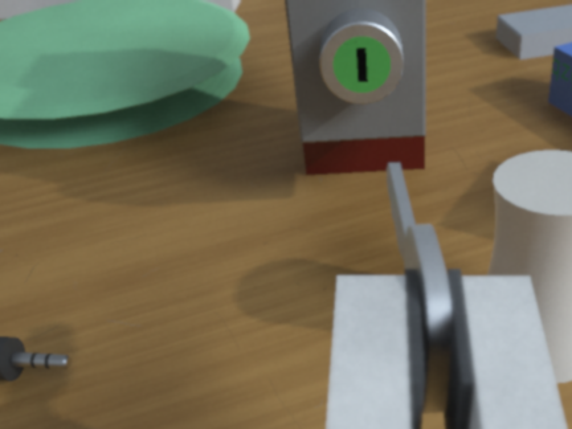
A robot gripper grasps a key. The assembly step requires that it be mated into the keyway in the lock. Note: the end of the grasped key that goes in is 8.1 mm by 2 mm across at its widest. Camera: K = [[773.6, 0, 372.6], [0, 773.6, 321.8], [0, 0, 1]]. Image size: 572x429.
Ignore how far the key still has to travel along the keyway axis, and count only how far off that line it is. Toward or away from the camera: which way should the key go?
Away from the camera
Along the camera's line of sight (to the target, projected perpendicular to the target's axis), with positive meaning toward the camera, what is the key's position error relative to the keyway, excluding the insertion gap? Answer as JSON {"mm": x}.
{"mm": 3.0}
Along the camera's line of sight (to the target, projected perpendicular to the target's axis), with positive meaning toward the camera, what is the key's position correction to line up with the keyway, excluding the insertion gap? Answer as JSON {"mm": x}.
{"mm": -3.0}
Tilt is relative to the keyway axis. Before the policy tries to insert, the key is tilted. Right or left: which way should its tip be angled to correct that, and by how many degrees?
Right, 4 degrees
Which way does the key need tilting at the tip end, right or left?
Right
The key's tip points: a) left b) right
a
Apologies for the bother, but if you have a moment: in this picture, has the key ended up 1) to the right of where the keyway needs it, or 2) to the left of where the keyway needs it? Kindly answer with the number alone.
1
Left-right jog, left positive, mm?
4.6 mm
